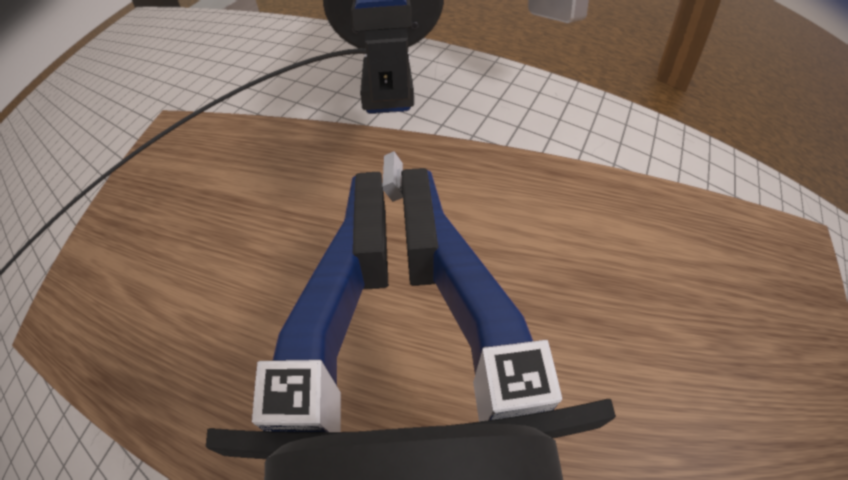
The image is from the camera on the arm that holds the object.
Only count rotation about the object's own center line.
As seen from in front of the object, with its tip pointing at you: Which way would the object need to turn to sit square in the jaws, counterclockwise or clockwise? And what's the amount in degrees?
counterclockwise, 26°
